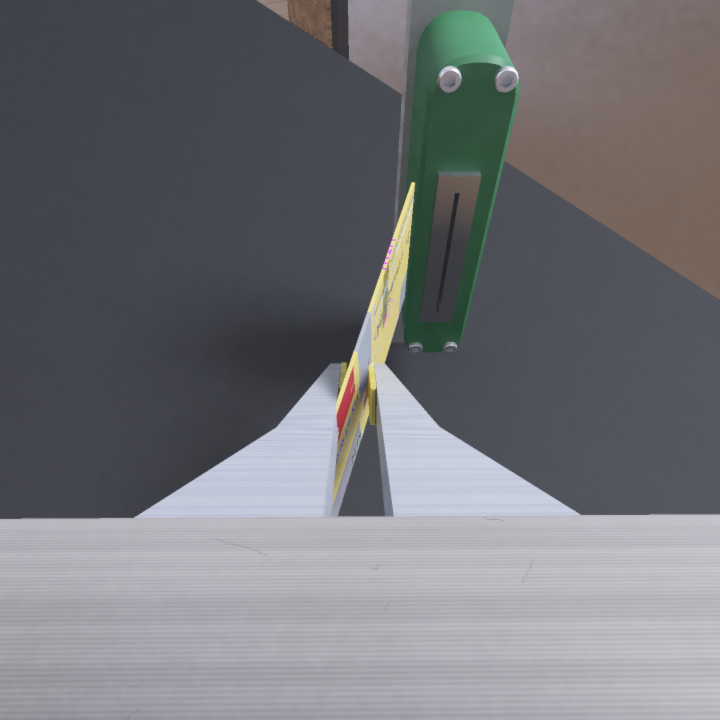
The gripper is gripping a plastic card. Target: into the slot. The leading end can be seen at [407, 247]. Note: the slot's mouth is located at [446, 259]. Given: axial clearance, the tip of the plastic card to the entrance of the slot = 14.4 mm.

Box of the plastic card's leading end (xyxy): [402, 185, 414, 294]
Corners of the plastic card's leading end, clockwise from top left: [411, 185], [414, 186], [405, 294], [402, 293]
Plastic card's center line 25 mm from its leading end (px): [388, 309]
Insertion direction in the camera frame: [-0.01, -0.77, 0.64]
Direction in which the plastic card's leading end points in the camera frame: [0.28, -0.85, 0.45]
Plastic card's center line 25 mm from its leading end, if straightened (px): [413, 301]
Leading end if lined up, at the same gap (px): [450, 285]
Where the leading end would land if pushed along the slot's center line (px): [405, 221]
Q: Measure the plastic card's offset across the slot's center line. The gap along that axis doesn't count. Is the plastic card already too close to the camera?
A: Yes
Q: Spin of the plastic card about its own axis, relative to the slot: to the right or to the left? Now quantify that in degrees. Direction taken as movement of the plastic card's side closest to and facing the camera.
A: 0°
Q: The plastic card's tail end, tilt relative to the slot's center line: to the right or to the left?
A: Left
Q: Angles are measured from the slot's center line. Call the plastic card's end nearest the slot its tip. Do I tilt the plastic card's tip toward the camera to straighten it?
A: No.
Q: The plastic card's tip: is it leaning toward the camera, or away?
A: toward
